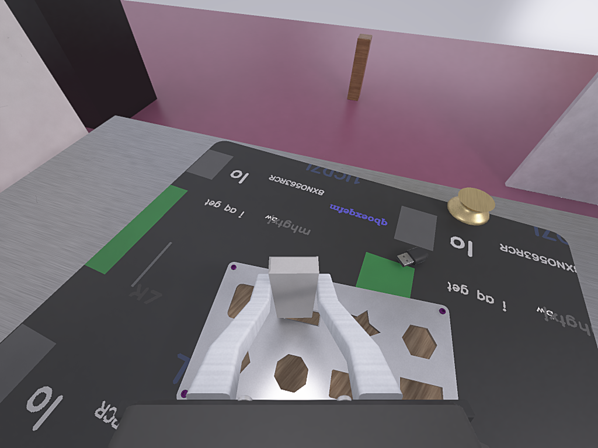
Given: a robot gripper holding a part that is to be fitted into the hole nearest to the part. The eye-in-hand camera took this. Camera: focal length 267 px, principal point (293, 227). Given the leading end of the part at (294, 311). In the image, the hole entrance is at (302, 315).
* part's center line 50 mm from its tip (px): (294, 287)
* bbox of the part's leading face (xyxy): [278, 306, 310, 316]
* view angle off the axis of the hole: 16°
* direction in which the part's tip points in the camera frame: [0.01, 0.57, 0.82]

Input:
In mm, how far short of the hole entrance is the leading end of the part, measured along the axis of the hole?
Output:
Can't tell exactly from this far: roughly 0 to 22 mm. A closer look would help.
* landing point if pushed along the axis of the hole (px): (294, 314)

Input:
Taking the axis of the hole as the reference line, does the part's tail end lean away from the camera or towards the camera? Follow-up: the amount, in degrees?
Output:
0°

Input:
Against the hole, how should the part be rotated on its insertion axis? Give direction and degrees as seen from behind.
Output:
Clockwise 13°
